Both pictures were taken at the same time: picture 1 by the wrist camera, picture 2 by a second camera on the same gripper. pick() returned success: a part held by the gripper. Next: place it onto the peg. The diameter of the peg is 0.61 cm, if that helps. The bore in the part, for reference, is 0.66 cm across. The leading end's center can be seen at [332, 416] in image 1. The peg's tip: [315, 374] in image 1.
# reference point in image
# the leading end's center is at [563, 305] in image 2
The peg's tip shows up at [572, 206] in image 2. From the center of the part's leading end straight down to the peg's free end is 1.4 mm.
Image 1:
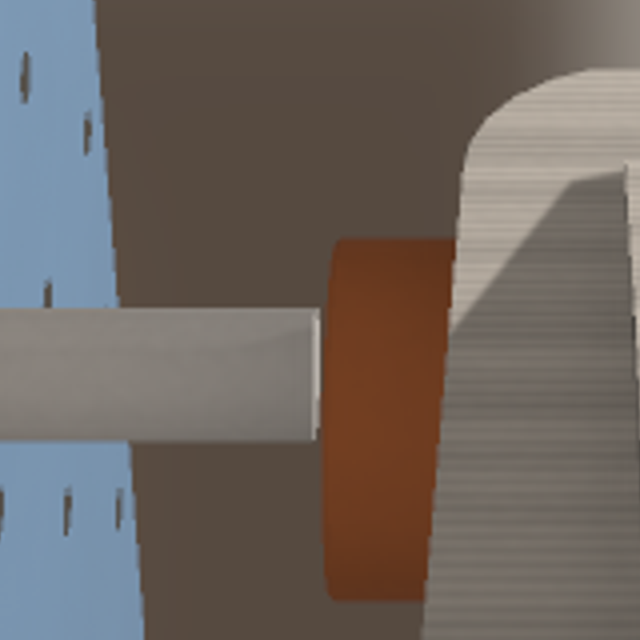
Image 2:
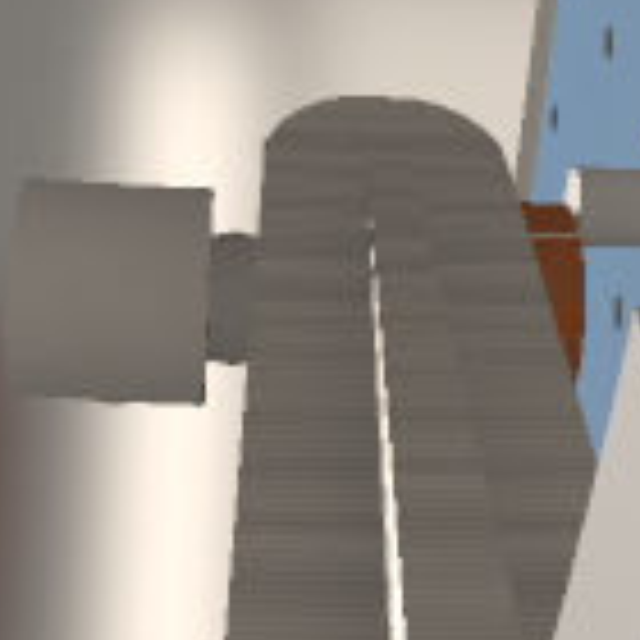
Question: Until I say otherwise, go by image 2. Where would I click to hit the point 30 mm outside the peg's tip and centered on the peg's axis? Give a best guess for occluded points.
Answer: [180, 195]

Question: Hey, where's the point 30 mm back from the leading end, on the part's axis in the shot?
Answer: [156, 294]

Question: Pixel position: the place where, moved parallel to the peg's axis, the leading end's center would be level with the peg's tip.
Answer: [581, 305]

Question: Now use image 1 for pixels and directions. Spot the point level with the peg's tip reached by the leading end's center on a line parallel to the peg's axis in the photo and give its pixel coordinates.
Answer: [302, 416]

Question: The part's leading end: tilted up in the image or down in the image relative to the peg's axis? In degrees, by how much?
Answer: 0°

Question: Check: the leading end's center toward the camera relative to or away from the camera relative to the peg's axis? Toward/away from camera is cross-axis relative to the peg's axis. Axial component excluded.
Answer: Toward

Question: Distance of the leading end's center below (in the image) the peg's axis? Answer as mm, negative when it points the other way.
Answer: +1.9

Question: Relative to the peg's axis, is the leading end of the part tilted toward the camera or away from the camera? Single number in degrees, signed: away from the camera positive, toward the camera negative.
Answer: 0
